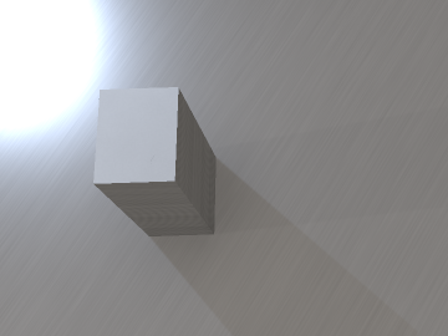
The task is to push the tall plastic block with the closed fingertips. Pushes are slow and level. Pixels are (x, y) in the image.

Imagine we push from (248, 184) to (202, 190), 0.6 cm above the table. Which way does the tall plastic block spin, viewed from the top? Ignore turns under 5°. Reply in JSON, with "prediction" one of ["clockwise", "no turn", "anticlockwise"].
{"prediction": "no turn"}
